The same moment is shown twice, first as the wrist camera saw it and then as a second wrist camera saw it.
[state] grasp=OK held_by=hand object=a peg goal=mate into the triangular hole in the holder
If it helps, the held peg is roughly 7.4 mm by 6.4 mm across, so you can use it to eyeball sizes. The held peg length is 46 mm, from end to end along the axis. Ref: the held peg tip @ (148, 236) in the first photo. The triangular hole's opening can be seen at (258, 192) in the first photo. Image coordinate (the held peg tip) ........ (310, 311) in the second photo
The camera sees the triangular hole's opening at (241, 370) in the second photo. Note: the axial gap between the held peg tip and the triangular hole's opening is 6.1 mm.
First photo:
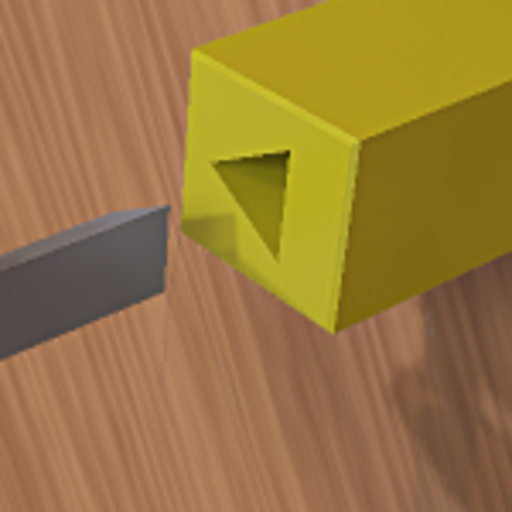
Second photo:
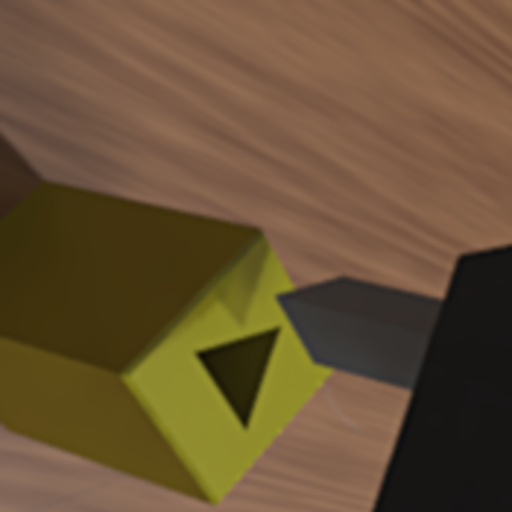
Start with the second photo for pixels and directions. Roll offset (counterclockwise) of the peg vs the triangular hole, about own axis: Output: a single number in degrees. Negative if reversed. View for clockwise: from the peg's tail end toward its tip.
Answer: 0

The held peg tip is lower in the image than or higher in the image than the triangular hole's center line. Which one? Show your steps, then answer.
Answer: Tip at (310, 311), triangular hole at (241, 370)
Gap along the axis ≈ 6.1 mm
Pushed straight in, it lands at (256, 297)
Its miss has a component of 73.7 px toward the top of the picture
Scale that way ≈ 12.48 px/mm
Offset = 73.7 / 12.48 = 5.9 mm
=> Higher

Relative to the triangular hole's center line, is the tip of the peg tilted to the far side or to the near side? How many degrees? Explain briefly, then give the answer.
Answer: Tip at (310, 311)
10 mm back along its center line: (406, 336)
If it were straight, that would be at (405, 336)
The difference has a component of 0.7 px to the far side
At about 8.88 px/mm, that's 0.7 / 8.88 = 0.1 mm
Its tail end leans asin(0.1 / 10) = 1° that way, so its tip points to the near side
=> Near side, 1 deg

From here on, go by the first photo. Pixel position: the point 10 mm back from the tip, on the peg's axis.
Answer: (36, 281)

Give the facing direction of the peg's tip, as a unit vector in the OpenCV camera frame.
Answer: [0.82, -0.37, 0.43]

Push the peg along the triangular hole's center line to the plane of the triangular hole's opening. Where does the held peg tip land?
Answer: (212, 210)
